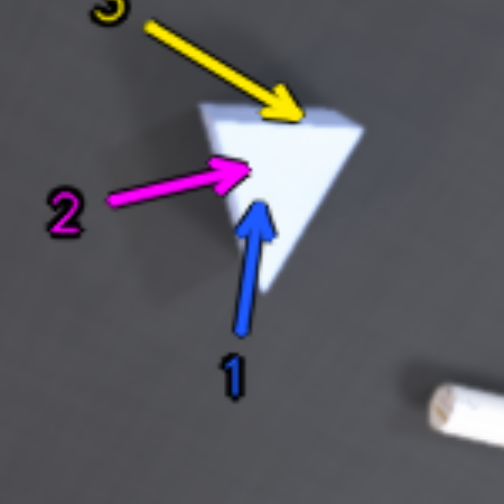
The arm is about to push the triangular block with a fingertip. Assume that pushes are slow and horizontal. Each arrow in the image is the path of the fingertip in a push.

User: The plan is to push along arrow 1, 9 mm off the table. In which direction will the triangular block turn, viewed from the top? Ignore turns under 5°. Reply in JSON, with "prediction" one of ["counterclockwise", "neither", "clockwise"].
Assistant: {"prediction": "neither"}
